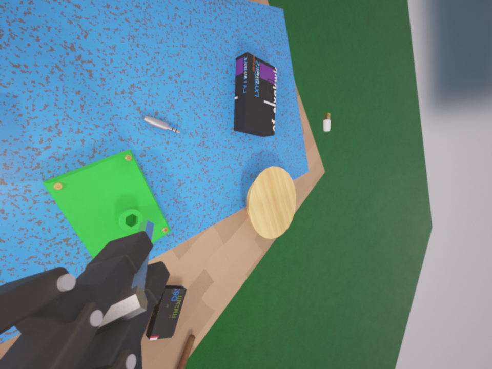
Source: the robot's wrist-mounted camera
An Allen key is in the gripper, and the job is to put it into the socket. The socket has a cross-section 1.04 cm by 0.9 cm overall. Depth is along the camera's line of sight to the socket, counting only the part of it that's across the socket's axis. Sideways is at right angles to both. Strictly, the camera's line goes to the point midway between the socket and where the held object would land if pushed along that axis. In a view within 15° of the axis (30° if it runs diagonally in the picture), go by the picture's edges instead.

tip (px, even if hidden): (147, 226)
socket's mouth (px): (131, 220)
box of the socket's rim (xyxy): [125, 213, 138, 226]
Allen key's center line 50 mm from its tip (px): (137, 269)
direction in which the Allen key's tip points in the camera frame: [-0.29, -0.25, 0.92]
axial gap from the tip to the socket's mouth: 30 mm
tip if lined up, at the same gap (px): (146, 226)
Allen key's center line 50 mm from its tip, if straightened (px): (184, 241)
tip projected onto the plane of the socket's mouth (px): (132, 220)
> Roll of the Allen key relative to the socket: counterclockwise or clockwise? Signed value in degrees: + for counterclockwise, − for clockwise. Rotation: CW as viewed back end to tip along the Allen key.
1
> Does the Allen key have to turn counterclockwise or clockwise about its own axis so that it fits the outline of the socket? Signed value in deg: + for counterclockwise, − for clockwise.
-1
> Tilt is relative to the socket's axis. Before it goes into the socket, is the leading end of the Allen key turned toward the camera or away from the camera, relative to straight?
away
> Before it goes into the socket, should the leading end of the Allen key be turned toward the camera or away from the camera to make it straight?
toward
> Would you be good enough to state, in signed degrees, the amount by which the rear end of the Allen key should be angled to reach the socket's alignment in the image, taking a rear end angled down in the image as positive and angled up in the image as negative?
-23°
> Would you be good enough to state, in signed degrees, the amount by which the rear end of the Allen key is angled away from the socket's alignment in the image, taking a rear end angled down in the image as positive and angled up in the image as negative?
+23°
